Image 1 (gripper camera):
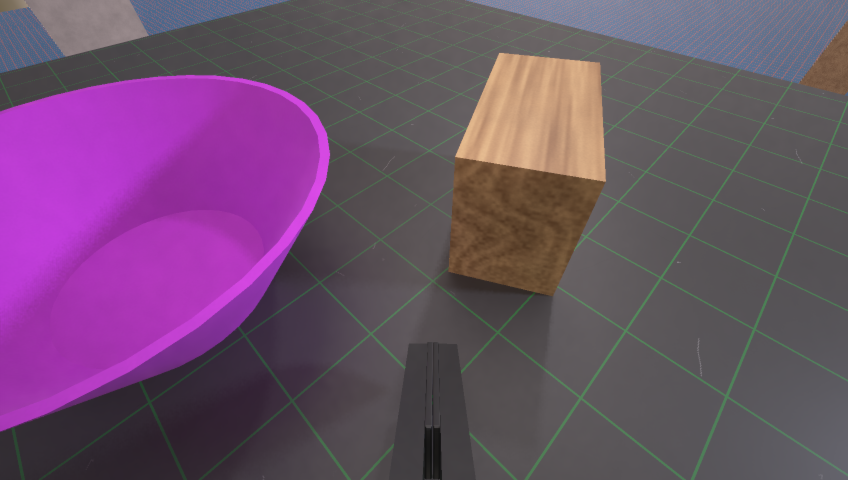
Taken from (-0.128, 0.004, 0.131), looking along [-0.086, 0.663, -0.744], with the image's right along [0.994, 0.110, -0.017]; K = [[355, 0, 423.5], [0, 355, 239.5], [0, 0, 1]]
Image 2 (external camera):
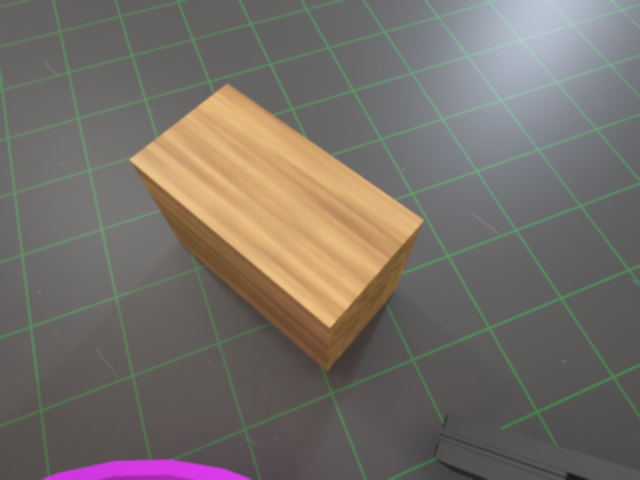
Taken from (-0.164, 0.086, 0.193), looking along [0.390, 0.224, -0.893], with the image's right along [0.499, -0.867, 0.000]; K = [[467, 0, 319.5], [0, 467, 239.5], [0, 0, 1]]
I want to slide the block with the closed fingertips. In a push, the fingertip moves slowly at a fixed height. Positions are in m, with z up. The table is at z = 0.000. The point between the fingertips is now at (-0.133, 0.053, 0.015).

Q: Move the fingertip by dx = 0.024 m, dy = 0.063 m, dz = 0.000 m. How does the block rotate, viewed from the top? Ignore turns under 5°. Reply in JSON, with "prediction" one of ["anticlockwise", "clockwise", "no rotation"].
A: {"prediction": "no rotation"}

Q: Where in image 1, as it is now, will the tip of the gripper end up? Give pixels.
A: (499, 229)
